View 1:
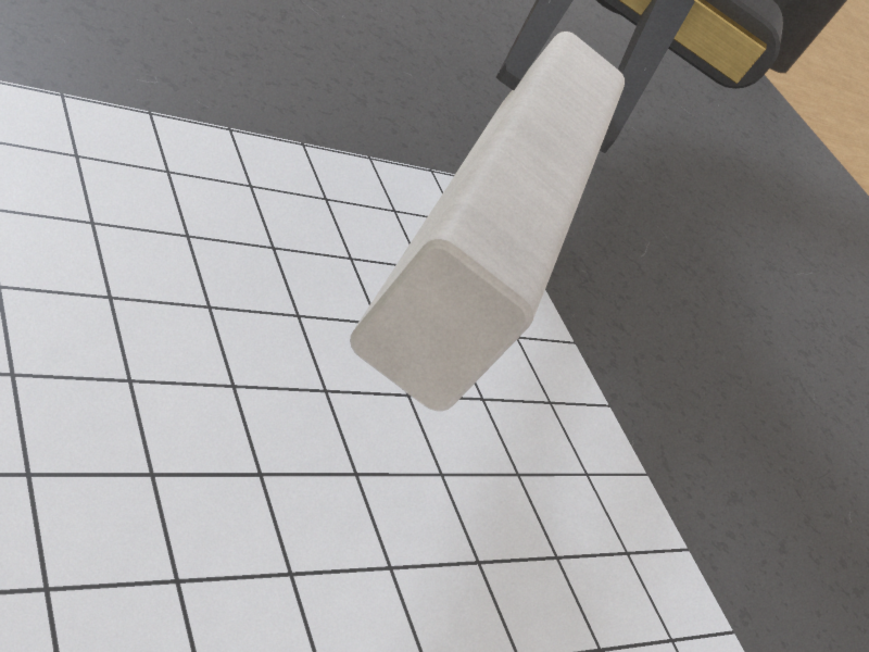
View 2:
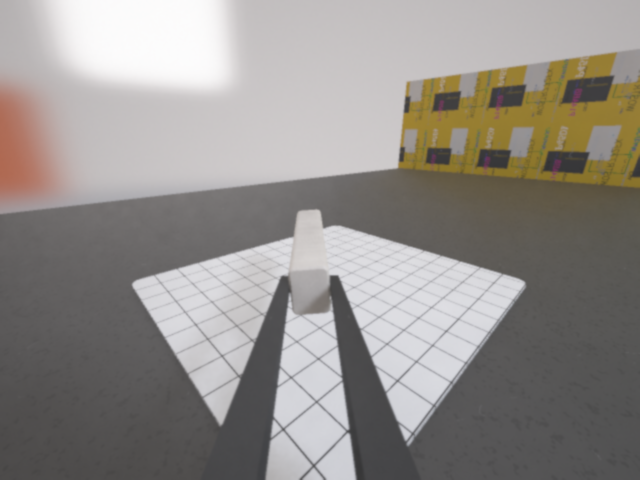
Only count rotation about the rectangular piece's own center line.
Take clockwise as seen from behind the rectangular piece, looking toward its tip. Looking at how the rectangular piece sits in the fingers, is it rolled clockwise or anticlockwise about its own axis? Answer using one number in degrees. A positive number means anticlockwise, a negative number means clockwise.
4
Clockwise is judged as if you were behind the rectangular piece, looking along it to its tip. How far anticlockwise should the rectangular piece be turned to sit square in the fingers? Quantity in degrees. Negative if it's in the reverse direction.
-4
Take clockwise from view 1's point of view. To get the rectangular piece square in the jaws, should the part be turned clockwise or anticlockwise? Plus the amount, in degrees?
Anticlockwise, 4 degrees
